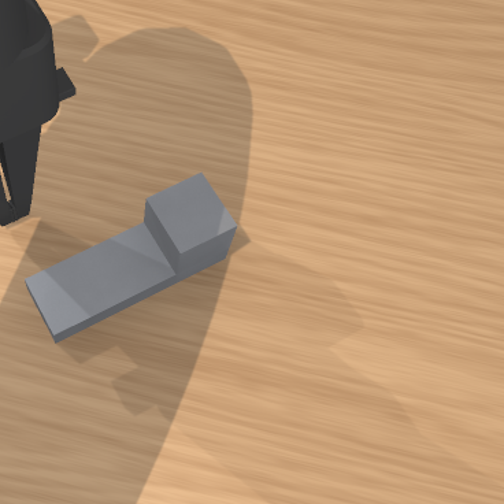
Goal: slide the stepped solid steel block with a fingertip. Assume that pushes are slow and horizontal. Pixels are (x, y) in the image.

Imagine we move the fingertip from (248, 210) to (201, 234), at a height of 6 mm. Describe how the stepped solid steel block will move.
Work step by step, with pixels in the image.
In the image, it goes mostly left.
The center of mass is at (149, 252). Projected to the push's height, it's at (148, 259).
The push's line passes through the center of mass.
Pushing left, through the center of mass, slides it with almost no turn.
Answer: It slides along with almost no turn.
